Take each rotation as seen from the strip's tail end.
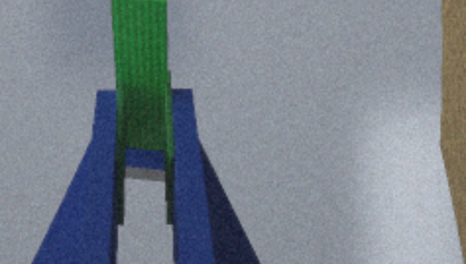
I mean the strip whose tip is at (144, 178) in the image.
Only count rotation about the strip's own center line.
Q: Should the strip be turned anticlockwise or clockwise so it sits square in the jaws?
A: Anticlockwise
